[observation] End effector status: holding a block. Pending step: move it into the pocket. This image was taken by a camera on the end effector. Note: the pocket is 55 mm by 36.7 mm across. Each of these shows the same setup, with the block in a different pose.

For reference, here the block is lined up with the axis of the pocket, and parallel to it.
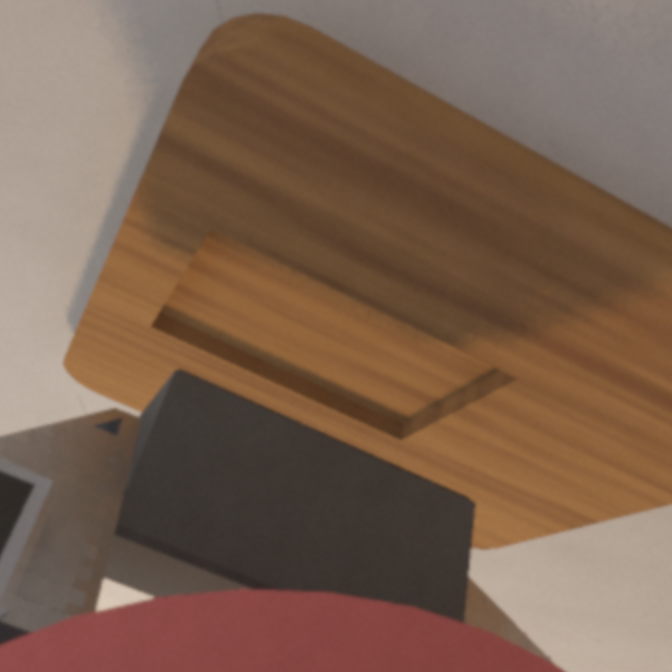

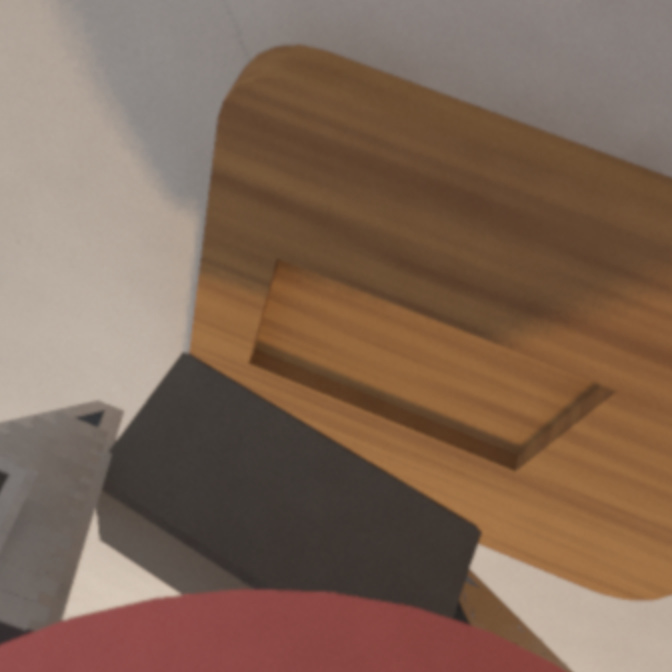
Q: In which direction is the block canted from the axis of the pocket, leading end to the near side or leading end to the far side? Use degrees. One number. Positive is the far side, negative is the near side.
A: 2
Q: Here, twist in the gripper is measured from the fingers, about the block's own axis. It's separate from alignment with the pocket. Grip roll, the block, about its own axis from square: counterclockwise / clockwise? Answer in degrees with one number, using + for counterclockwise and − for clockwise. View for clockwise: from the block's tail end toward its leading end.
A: 14
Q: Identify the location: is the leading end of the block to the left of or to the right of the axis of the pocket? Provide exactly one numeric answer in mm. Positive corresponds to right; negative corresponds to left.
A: -11
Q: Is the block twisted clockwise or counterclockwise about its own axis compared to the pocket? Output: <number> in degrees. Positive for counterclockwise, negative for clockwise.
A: -1
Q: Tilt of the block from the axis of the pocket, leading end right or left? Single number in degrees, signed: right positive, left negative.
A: 9
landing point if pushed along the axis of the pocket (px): [346, 356]

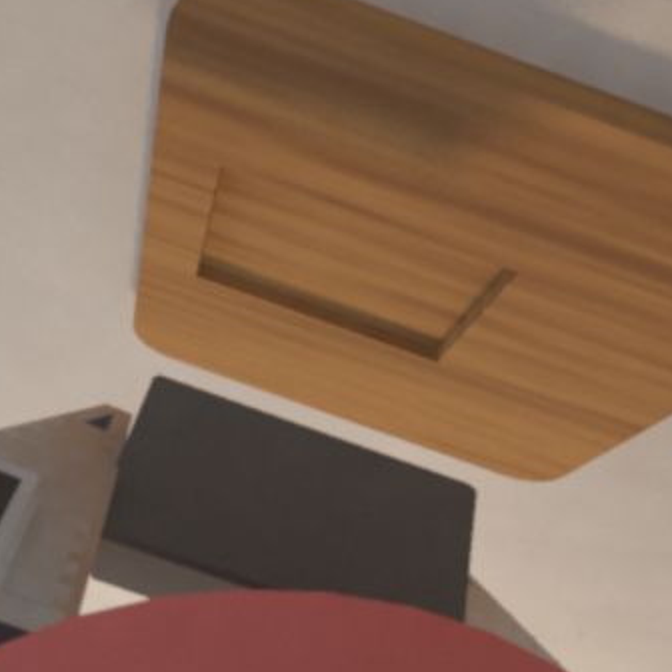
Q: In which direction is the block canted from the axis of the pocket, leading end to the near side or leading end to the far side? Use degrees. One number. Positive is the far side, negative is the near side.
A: 0
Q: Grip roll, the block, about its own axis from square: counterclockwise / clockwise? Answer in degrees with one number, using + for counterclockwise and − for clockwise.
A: 11
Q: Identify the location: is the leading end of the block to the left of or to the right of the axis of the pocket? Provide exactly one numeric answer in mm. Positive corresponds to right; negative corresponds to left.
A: 0
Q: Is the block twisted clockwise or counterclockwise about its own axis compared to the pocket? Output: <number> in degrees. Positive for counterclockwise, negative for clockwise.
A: 0
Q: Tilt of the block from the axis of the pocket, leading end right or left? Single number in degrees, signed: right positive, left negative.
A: 0
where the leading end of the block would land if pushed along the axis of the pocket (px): [345, 268]

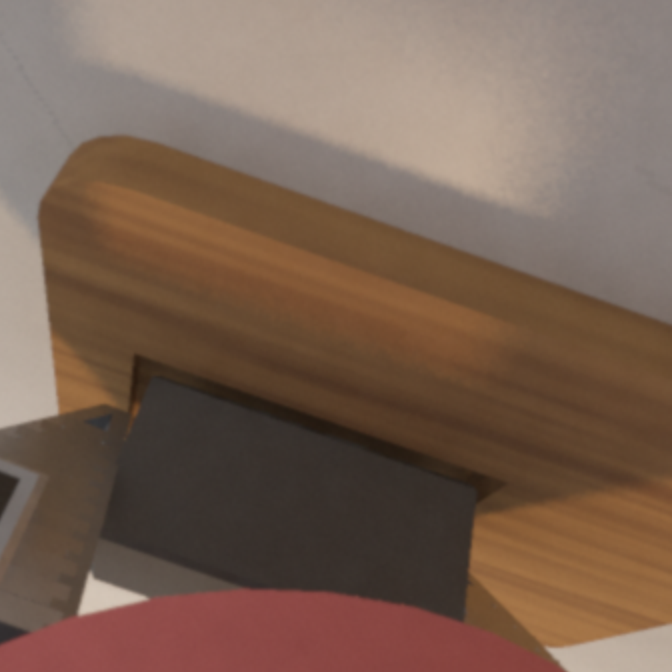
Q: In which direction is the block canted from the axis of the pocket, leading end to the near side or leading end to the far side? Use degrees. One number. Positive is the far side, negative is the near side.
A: 0
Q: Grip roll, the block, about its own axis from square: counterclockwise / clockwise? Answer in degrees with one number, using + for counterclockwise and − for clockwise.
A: 11
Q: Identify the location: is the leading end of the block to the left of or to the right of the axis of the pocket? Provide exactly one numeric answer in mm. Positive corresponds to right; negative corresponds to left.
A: 0
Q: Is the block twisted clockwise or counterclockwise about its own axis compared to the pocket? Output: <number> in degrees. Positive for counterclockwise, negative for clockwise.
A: 0
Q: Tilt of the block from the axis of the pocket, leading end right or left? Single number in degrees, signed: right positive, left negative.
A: 0
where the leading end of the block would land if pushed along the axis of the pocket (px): [294, 459]

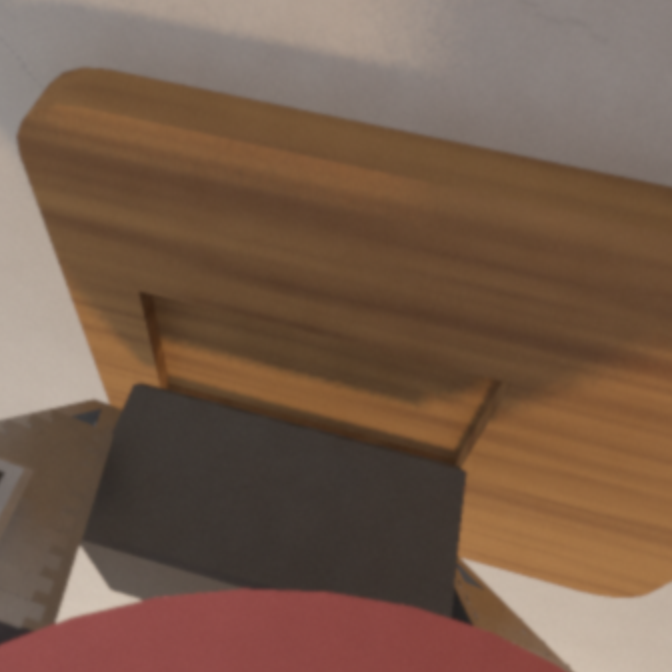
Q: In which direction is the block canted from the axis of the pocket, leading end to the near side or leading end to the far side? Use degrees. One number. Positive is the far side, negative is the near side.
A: 0
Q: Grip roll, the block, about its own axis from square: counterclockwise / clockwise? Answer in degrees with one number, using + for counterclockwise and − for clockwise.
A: 22
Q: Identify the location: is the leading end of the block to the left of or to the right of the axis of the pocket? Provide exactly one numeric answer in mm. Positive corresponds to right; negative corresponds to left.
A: 0
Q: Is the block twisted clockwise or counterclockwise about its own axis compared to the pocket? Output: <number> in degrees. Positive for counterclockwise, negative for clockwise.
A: 0
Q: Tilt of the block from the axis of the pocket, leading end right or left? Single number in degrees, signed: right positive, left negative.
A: 0
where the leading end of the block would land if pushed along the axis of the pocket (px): [308, 401]

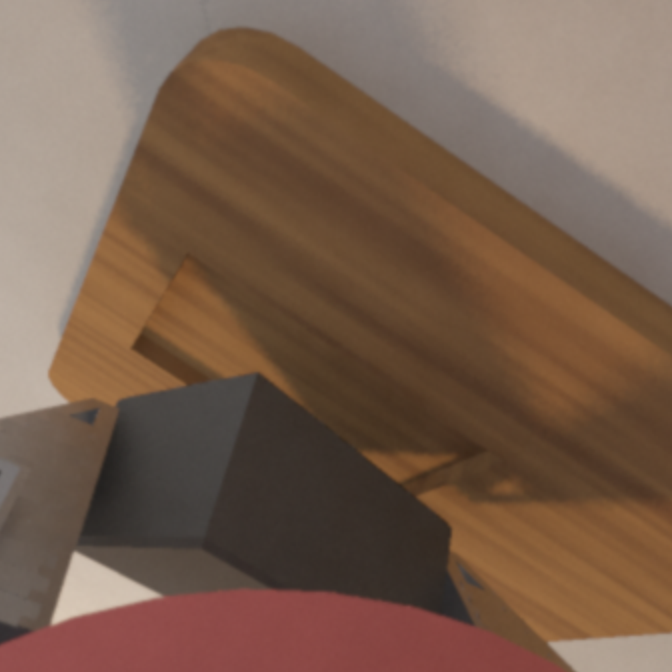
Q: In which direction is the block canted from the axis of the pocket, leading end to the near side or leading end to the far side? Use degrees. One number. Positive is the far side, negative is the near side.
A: -2
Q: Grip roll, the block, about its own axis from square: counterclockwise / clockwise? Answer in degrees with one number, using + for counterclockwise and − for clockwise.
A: -26
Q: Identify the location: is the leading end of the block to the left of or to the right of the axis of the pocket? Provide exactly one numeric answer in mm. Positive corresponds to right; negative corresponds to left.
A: 3
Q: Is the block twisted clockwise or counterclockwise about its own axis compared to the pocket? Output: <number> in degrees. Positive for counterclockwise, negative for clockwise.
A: -26
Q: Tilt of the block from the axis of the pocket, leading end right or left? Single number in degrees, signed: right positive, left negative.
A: -9
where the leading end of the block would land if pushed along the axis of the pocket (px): [311, 414]

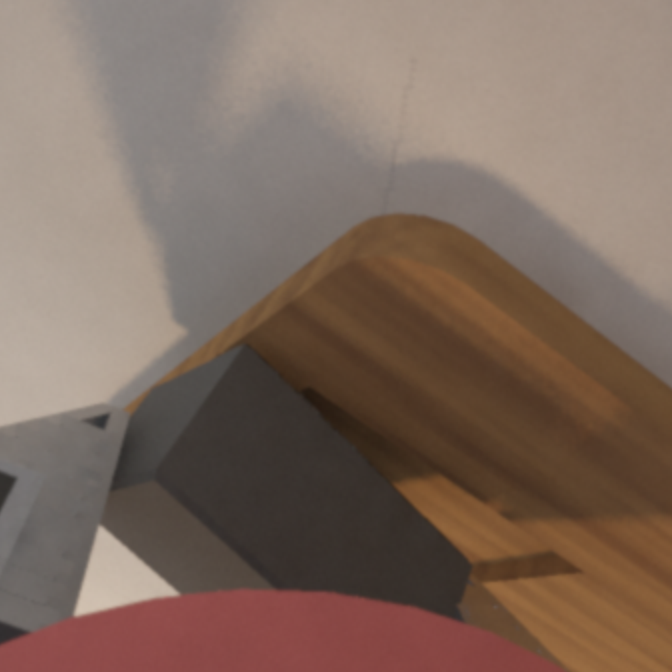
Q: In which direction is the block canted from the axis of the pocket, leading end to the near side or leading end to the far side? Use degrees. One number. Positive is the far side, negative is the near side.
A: 3
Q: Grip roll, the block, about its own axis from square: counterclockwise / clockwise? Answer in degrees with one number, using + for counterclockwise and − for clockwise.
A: -12
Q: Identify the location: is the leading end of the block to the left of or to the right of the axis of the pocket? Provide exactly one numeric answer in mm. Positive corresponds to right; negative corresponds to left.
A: -13
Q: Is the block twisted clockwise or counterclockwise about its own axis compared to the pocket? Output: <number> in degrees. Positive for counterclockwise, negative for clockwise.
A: -6
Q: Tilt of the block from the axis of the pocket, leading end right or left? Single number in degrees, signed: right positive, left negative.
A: 7
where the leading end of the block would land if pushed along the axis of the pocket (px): [313, 446]

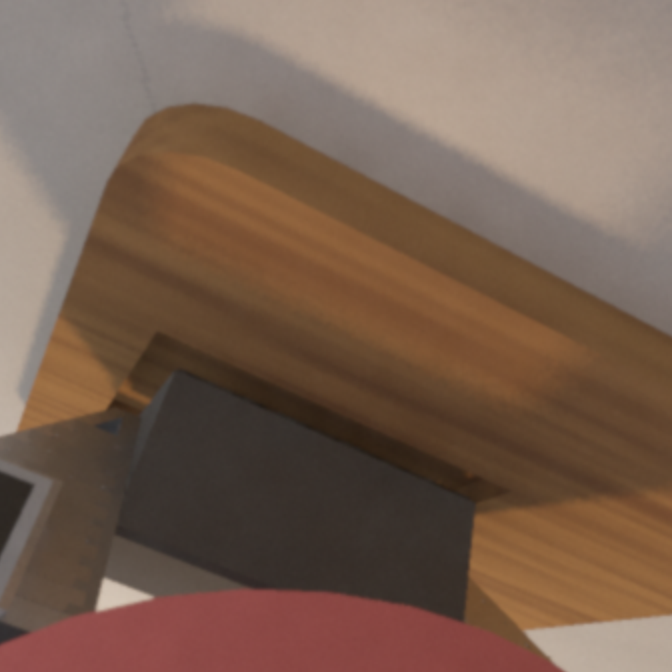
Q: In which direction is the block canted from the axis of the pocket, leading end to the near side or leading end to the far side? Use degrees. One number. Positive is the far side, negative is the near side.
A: 0
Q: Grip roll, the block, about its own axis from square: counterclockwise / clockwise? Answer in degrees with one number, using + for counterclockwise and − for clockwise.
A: 0
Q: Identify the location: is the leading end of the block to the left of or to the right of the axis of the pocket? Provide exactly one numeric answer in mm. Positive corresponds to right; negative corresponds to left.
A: 1
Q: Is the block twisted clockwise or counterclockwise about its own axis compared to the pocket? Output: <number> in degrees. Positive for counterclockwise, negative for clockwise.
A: 0
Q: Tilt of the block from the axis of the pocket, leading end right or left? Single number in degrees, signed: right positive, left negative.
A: 0
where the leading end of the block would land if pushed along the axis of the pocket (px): [291, 457]
